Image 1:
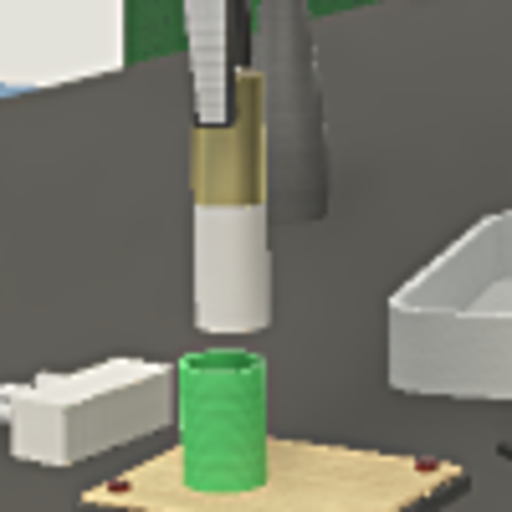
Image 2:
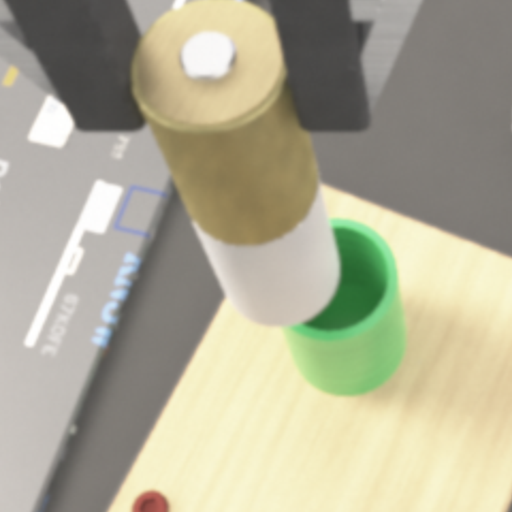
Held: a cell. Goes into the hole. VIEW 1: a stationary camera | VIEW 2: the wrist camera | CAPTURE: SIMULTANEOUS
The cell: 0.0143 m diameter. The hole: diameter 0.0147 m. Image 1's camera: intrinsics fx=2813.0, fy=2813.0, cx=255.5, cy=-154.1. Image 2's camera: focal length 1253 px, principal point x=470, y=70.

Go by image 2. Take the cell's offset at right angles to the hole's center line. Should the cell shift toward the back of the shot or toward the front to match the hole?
Toward the back
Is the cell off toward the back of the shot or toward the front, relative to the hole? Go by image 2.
Toward the front
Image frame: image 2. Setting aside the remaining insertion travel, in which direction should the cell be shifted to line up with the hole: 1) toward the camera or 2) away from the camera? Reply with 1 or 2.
2
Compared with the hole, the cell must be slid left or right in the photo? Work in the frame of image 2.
Right
